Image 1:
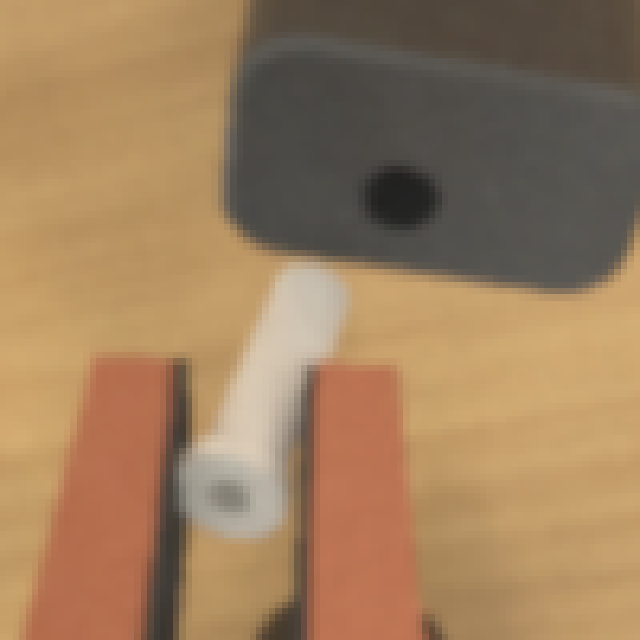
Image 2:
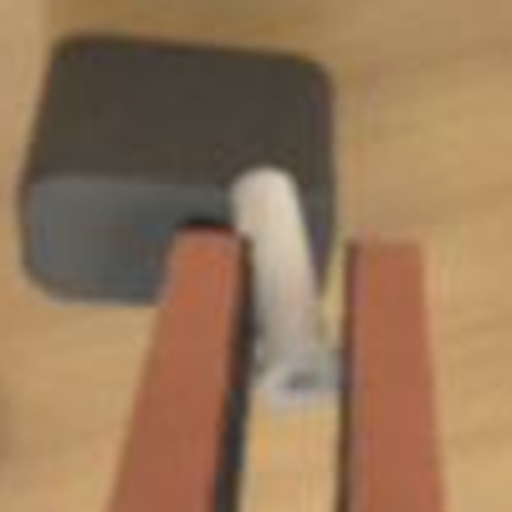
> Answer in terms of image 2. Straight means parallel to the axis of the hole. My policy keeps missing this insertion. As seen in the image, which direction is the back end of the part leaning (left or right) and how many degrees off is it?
Right, 10 degrees
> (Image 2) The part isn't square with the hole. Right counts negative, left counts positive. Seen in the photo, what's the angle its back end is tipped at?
-10°
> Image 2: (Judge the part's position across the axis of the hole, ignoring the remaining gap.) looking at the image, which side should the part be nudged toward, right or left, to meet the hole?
left
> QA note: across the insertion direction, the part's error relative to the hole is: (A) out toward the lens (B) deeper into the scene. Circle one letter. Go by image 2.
A
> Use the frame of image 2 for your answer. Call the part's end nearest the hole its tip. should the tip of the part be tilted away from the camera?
yes
